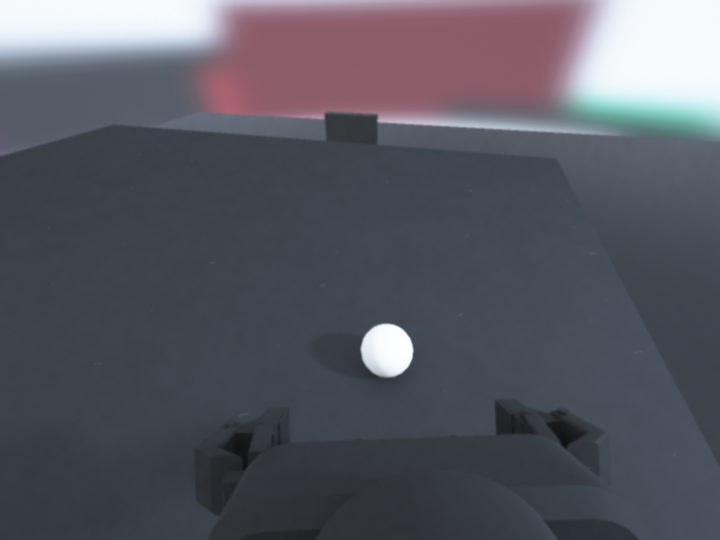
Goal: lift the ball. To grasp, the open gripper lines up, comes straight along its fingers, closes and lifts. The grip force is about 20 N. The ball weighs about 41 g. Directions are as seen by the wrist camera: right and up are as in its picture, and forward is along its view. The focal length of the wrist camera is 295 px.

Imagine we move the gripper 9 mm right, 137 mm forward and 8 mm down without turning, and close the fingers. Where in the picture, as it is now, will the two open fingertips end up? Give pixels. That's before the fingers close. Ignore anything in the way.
[332, 359] and [440, 355]

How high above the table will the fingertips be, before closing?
25 mm

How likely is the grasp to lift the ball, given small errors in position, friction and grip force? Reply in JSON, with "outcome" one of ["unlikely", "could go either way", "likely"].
{"outcome": "likely"}
